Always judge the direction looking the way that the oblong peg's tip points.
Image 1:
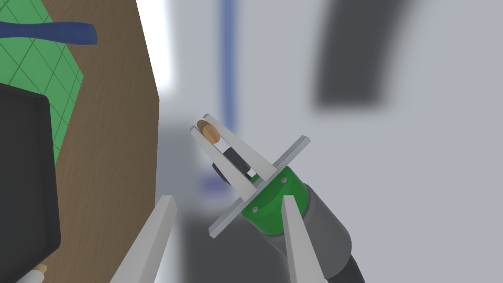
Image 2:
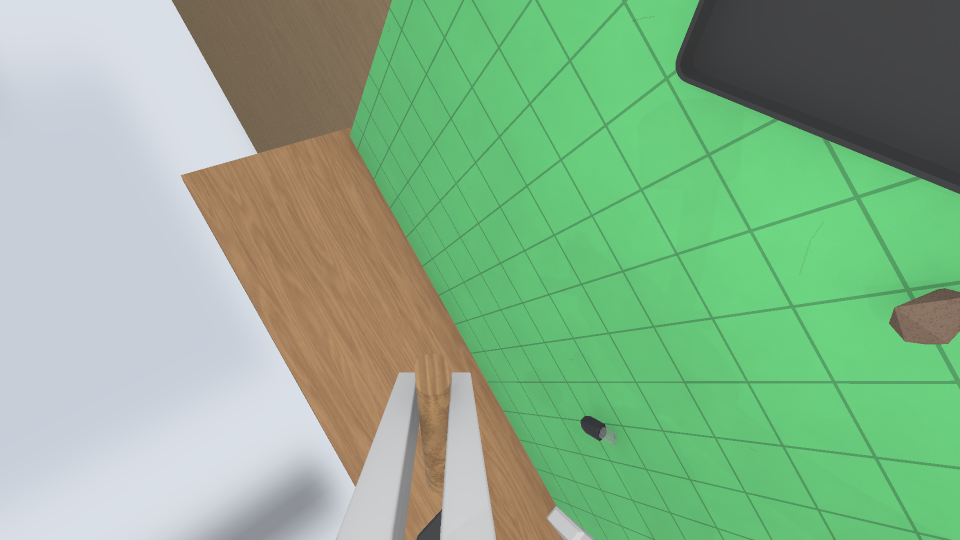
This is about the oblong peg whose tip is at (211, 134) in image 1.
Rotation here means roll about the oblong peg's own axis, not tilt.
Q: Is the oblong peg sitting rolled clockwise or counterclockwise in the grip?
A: Counterclockwise
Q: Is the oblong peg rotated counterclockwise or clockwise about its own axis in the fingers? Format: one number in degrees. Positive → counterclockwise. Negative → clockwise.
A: 10.6
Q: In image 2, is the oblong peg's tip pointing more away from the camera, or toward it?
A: Away
